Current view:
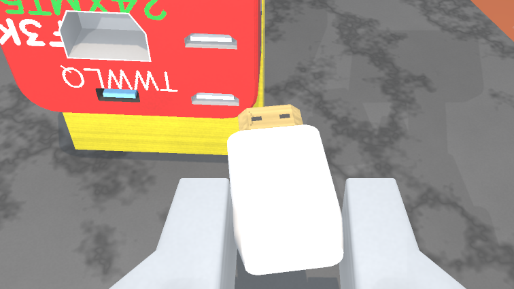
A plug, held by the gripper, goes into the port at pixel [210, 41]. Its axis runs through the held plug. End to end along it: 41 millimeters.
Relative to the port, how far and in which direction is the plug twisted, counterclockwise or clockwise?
It's twisted 2° counterclockwise.
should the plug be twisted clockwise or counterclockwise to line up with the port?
clockwise
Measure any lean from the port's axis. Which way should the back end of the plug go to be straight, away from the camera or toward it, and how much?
Away from the camera, 7 degrees.
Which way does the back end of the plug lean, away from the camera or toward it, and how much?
Toward the camera, 7 degrees.
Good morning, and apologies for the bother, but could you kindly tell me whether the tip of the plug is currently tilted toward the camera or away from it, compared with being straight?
Away
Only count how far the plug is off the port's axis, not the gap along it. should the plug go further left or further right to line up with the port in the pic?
further left
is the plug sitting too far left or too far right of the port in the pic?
too far right
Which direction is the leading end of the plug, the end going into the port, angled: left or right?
left
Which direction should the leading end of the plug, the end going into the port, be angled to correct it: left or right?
right
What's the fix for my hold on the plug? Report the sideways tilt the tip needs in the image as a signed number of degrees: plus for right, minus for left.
8°
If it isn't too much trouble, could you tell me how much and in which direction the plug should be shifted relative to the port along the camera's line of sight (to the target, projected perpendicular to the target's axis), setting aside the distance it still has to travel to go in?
6 mm away from the camera
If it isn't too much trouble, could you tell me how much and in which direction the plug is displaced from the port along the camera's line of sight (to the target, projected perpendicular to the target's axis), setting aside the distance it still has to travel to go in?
6 mm toward the camera
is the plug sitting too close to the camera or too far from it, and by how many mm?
too close to the camera, 6 mm
